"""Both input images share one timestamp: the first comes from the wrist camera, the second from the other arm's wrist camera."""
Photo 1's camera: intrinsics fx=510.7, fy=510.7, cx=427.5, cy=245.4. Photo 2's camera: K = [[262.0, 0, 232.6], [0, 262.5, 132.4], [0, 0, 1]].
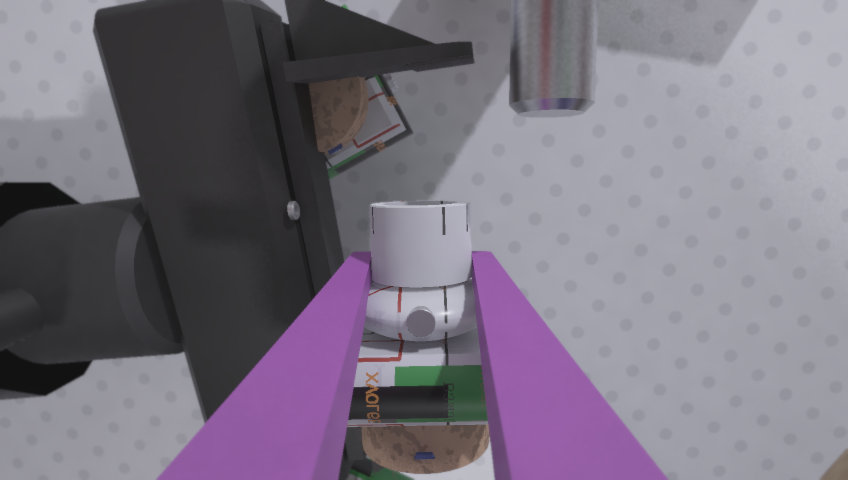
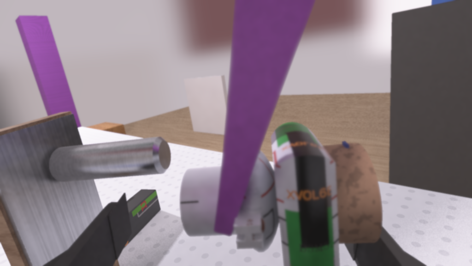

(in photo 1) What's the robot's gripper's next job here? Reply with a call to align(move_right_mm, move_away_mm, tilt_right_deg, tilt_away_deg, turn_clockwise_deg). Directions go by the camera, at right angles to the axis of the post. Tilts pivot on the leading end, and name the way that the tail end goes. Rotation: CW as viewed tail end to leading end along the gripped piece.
align(29.5, -7.8, -1, -1, 0)
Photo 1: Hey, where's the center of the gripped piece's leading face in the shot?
(420, 203)
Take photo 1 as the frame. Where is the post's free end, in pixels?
(550, 113)
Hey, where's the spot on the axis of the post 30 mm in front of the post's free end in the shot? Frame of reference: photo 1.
(547, 251)
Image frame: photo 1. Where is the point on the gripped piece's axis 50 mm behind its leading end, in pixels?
(424, 398)
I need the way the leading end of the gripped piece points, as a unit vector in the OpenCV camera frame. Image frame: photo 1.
[-0.02, -0.99, -0.14]
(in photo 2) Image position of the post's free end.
(165, 154)
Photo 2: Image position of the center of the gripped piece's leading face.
(190, 201)
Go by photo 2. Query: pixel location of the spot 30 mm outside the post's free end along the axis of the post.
(226, 149)
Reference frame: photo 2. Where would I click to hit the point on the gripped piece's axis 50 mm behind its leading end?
(329, 192)
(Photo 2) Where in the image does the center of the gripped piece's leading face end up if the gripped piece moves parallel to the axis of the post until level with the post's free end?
(142, 204)
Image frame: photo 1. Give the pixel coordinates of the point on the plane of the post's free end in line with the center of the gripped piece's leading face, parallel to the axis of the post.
(419, 119)
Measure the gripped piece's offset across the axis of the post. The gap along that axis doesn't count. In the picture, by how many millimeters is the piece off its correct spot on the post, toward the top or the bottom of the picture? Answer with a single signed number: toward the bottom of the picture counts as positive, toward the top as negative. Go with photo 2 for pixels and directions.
+20.2 mm
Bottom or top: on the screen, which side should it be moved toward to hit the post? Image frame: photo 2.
top
